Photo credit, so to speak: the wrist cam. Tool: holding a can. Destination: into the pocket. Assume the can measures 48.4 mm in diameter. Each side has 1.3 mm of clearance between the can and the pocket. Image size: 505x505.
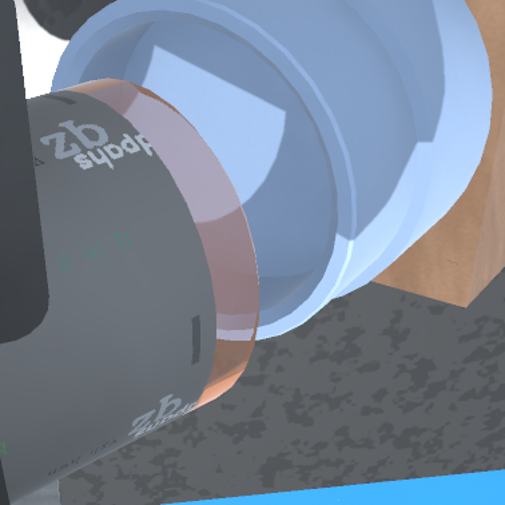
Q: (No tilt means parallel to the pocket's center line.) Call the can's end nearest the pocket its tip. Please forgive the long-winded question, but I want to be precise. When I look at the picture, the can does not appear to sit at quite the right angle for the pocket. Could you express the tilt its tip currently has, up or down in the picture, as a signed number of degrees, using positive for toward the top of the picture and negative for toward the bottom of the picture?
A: -11°
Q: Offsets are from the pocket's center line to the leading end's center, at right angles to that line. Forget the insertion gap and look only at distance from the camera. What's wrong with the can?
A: Too close to the camera.
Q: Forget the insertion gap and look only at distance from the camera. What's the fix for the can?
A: Move it away from the camera.
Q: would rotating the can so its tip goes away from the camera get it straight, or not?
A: yes
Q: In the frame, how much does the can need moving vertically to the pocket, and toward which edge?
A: 4.8 mm, toward the top edge
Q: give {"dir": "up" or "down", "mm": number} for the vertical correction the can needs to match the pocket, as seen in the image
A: {"dir": "up", "mm": 4.8}
